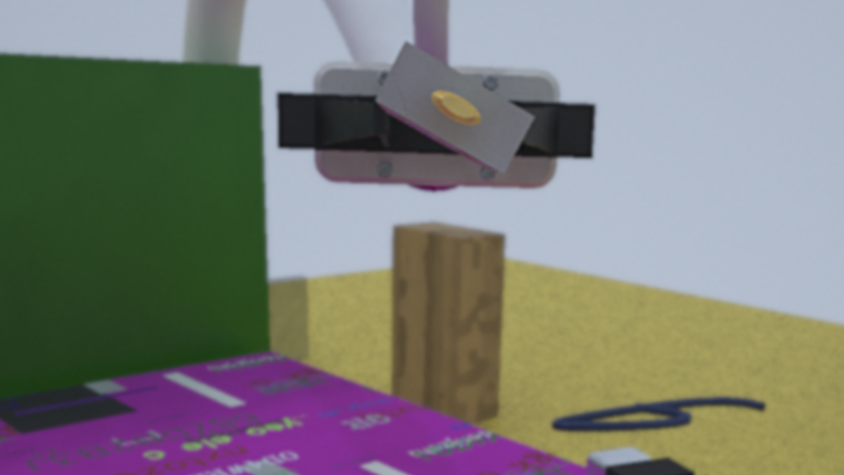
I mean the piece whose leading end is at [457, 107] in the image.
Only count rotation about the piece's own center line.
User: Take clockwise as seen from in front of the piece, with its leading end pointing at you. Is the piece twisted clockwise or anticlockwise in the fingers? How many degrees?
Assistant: Clockwise, 27 degrees
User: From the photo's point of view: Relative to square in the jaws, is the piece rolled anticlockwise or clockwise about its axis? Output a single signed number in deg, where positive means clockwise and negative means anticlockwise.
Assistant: 27
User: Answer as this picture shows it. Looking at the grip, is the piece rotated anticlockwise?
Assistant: No
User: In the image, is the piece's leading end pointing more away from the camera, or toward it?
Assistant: Toward
